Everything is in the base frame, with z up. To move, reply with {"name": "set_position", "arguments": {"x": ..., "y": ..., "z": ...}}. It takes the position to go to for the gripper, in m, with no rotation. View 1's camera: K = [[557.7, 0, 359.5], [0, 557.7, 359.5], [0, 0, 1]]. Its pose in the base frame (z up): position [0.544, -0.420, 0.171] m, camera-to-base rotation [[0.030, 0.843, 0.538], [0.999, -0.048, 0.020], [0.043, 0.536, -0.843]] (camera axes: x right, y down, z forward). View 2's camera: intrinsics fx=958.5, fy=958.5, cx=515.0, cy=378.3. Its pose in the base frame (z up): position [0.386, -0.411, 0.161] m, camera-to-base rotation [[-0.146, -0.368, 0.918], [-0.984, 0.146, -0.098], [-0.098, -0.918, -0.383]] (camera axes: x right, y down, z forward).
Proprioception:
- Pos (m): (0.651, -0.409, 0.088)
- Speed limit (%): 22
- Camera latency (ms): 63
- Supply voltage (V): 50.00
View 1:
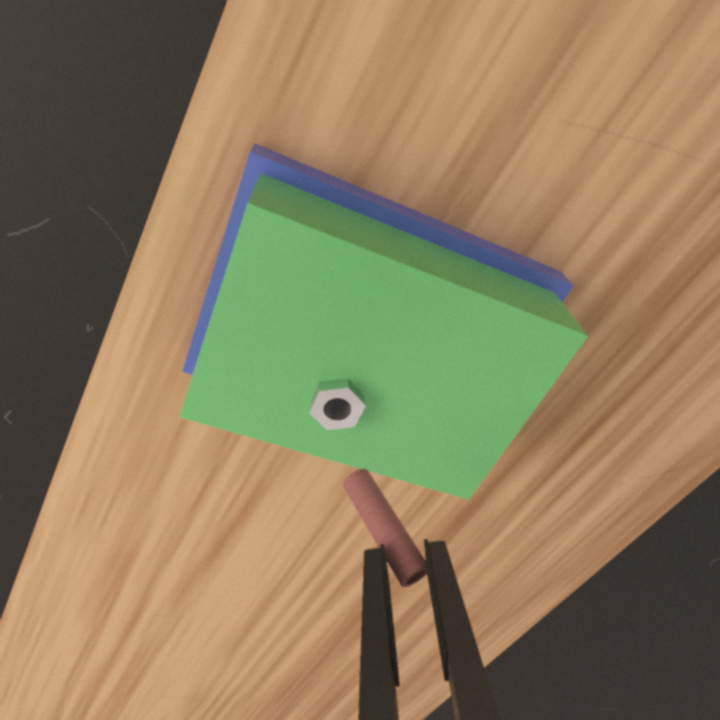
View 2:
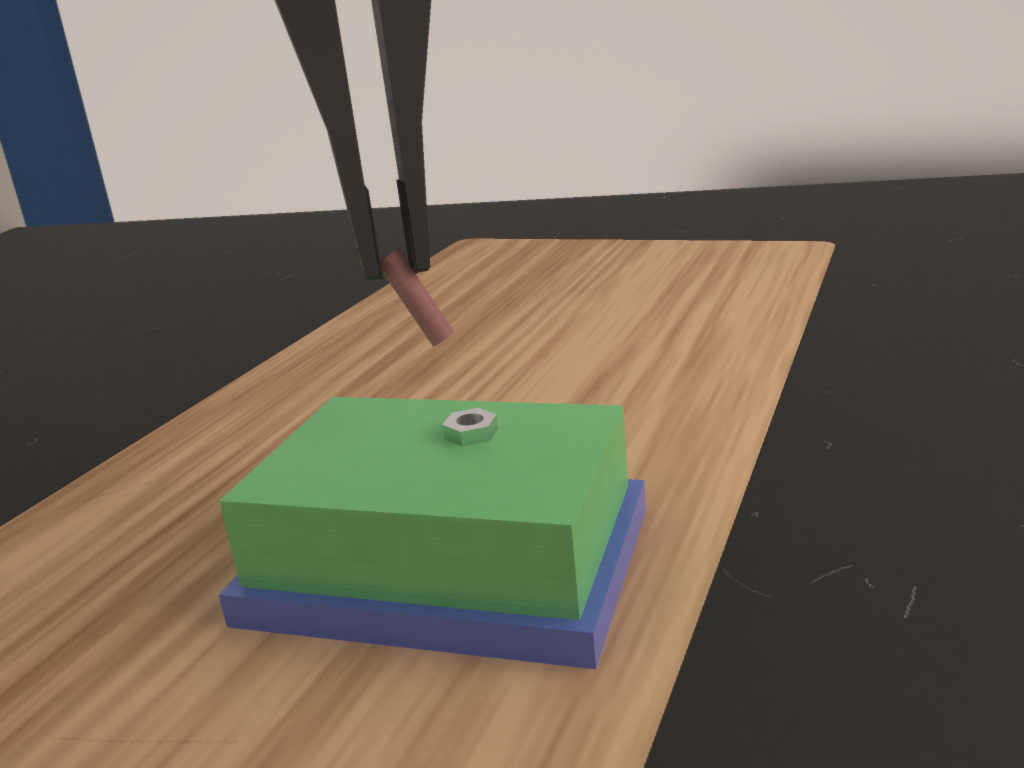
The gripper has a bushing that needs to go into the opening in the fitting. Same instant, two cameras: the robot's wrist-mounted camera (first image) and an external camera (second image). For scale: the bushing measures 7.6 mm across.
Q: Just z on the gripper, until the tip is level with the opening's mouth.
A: {"name": "set_position", "arguments": {"x": 0.651, "y": -0.409, "z": 0.063}}

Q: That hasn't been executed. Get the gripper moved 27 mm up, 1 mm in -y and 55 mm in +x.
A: {"name": "set_position", "arguments": {"x": 0.706, "y": -0.410, "z": 0.115}}
